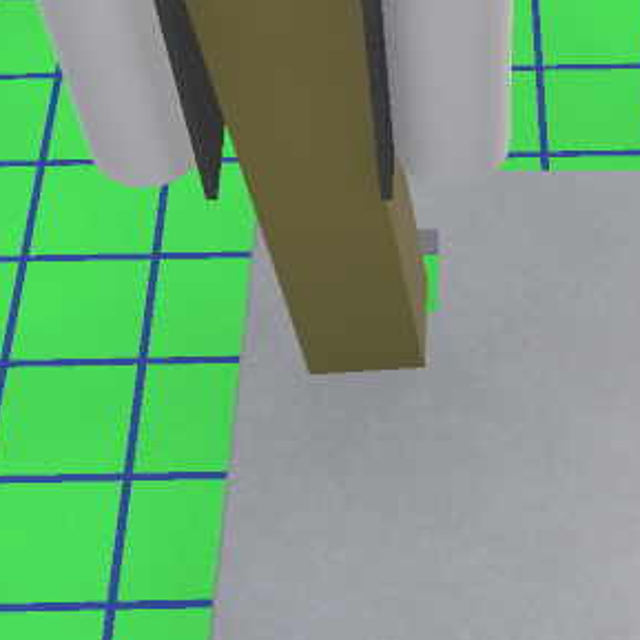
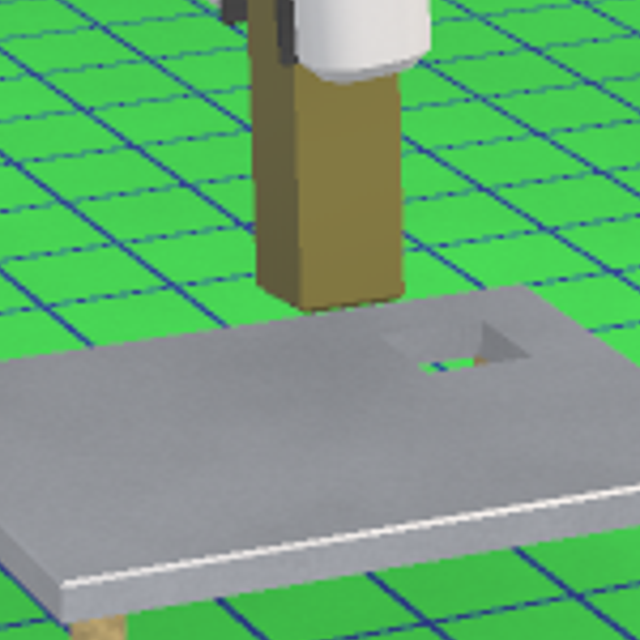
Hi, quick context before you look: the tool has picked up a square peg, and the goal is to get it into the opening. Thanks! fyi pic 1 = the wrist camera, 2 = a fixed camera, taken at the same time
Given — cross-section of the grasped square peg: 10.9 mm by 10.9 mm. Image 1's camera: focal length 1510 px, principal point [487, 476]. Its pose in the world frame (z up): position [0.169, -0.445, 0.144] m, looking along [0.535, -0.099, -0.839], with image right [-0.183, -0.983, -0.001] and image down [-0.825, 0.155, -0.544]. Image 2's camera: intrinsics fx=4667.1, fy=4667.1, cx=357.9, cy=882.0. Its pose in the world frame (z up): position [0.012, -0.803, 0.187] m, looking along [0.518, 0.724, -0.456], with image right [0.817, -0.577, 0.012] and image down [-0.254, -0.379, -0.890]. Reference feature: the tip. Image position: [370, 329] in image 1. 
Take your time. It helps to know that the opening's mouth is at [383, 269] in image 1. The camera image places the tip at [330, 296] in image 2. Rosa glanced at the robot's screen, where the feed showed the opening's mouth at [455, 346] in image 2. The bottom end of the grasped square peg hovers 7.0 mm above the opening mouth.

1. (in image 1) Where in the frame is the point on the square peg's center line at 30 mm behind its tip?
[307, 93]
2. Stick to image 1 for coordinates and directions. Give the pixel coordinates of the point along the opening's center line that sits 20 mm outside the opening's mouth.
[370, 129]
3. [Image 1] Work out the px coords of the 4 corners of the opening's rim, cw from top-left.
[331, 228], [439, 228], [437, 312], [325, 312]
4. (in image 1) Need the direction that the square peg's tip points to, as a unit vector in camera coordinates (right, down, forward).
[0.10, 0.55, 0.83]
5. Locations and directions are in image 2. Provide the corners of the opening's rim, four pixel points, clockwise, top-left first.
[378, 335], [481, 319], [532, 357], [427, 373]
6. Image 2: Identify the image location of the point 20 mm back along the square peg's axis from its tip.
[324, 93]
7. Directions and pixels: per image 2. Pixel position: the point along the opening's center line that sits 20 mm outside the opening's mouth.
[459, 152]
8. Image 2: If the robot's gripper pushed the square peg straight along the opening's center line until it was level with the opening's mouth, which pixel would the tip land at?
[329, 364]
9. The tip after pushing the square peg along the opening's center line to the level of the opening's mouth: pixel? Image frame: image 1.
[375, 373]
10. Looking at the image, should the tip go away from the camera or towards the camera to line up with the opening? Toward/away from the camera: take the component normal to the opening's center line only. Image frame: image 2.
Away
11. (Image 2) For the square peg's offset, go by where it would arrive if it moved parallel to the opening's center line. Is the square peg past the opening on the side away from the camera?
No
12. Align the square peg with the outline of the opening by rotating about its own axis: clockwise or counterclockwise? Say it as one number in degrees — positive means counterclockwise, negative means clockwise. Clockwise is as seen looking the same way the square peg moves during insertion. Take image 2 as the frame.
0
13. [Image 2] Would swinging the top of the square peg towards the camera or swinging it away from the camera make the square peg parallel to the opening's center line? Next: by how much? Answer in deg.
Towards, 5°
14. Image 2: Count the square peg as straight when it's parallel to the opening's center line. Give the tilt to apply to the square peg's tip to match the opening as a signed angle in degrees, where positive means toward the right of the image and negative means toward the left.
-2°
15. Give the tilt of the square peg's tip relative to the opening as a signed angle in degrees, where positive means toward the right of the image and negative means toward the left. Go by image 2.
+2°
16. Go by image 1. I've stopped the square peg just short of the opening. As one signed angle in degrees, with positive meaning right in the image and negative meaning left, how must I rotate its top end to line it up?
6°
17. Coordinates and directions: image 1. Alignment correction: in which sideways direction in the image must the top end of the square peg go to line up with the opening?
Right
